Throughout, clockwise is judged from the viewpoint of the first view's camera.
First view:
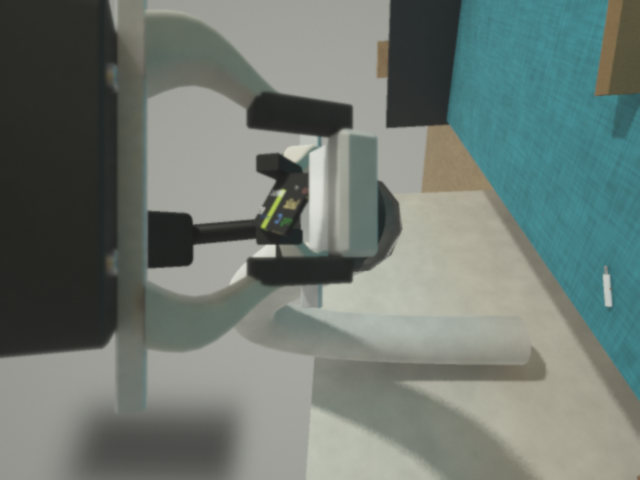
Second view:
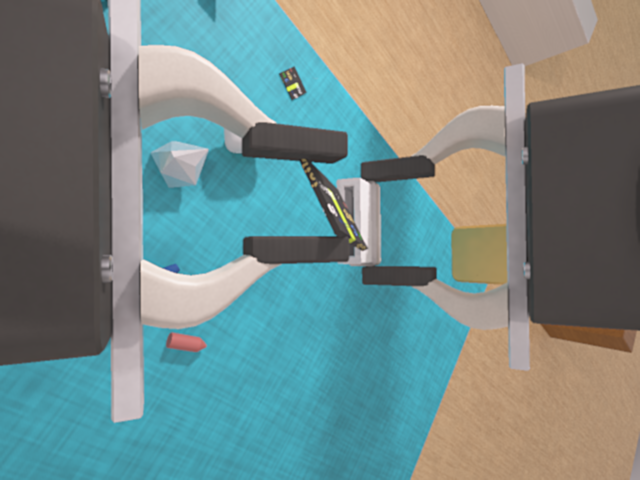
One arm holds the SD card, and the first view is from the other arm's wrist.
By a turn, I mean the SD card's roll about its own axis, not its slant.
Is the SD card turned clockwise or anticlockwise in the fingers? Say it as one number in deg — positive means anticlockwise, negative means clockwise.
-28

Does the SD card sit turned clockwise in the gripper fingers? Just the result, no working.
Yes
